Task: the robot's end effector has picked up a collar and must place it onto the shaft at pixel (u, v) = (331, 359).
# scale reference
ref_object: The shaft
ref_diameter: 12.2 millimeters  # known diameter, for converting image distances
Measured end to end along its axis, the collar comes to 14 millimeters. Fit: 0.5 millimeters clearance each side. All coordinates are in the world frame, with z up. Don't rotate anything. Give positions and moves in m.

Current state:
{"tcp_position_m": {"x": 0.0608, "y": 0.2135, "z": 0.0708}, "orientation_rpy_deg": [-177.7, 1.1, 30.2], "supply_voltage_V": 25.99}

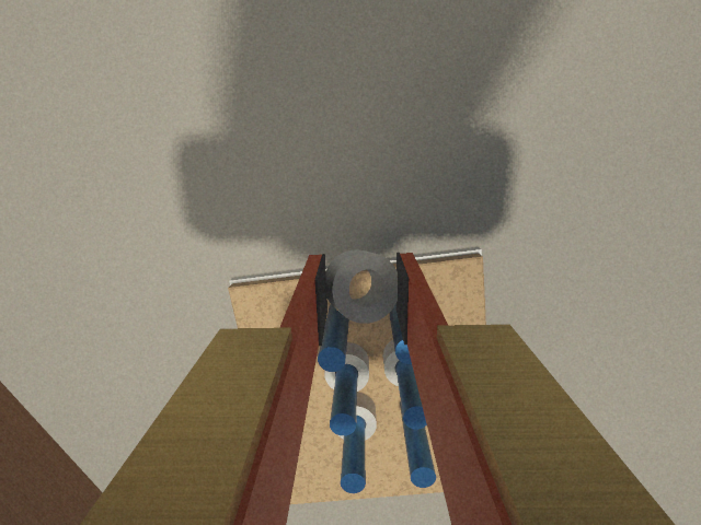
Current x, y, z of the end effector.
{"x": 0.0608, "y": 0.2135, "z": 0.0708}

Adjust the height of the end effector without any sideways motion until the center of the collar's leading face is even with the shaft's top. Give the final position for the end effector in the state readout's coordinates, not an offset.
{"x": 0.0608, "y": 0.2135, "z": 0.0636}

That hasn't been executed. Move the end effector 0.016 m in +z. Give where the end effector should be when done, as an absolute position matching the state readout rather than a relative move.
{"x": 0.0608, "y": 0.2135, "z": 0.0868}

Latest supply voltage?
25.99 V
